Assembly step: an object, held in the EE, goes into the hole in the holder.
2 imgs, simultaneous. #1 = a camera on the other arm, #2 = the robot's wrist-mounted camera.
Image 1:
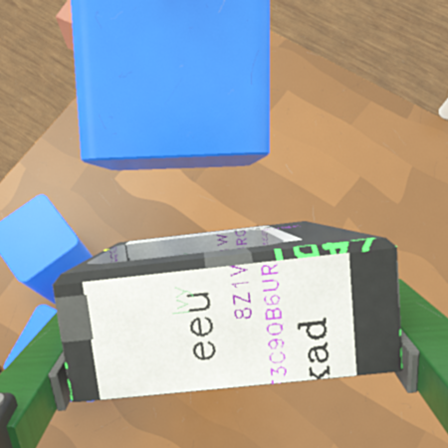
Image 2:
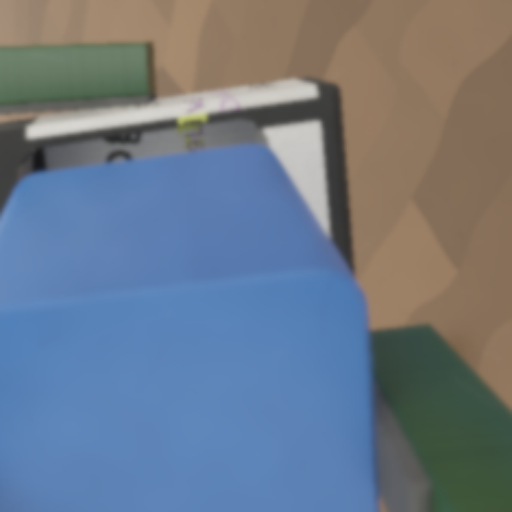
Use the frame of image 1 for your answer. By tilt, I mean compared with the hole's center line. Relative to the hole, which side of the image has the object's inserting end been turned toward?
Left

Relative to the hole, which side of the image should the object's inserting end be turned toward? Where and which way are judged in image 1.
Right

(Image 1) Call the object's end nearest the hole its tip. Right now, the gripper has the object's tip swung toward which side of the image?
Left
